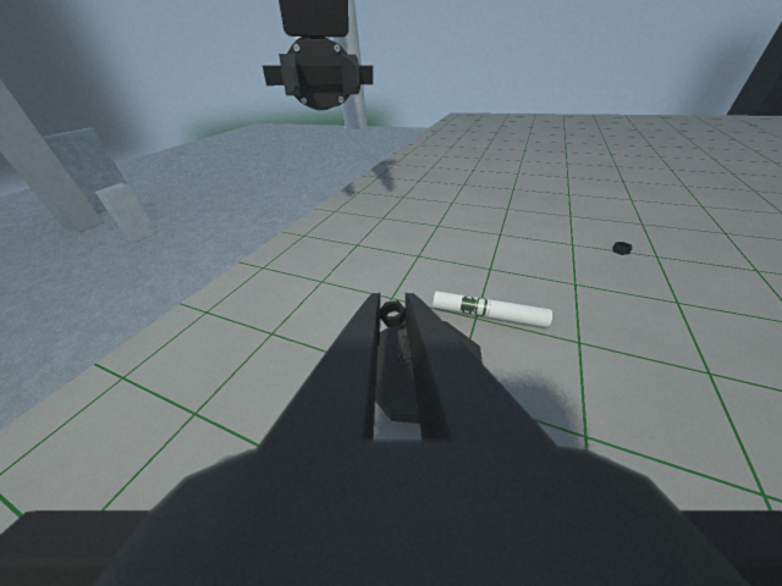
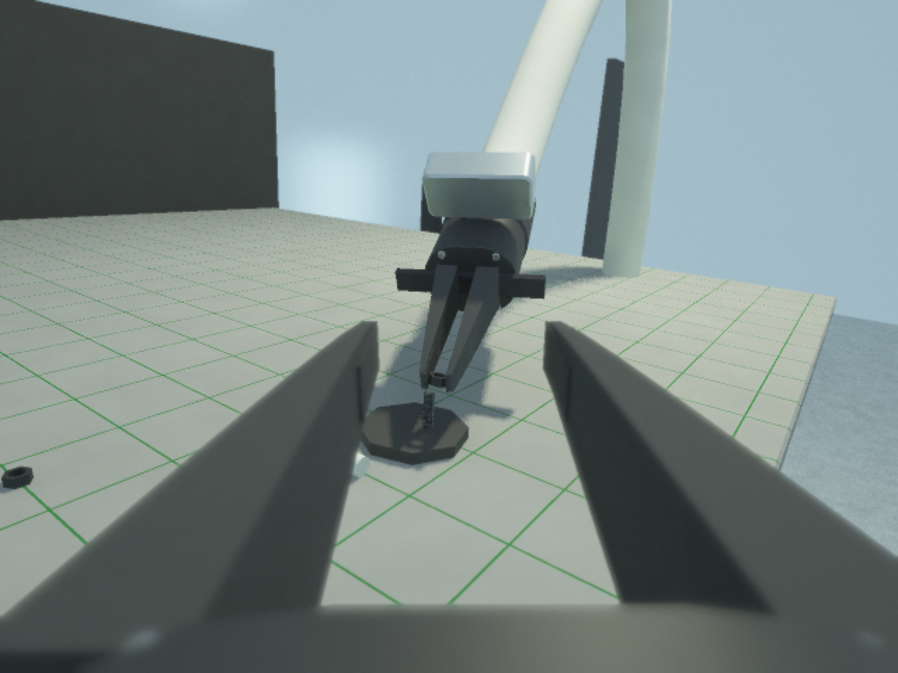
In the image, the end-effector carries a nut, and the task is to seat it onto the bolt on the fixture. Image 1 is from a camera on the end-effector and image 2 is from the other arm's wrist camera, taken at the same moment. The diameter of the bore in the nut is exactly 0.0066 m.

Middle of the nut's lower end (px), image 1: (393, 317)
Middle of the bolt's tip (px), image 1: (404, 329)
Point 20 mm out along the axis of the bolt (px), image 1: (403, 293)
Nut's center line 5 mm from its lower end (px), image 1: (391, 310)
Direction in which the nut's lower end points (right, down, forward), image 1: [0.17, 0.67, 0.73]
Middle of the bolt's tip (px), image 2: (429, 392)
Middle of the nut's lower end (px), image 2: (437, 384)
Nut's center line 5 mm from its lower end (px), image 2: (439, 375)
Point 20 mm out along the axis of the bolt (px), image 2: (431, 356)
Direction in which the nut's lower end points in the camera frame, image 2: [-0.20, 0.96, 0.21]
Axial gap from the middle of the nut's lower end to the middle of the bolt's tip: 5.7 mm
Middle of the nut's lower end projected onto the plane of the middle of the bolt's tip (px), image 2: (436, 394)
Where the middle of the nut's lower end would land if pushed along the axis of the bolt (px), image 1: (394, 327)
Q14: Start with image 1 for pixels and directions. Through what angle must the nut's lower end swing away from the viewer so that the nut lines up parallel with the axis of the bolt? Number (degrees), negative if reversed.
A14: -7
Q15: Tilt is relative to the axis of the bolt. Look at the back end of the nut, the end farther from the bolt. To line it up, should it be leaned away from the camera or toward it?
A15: Away
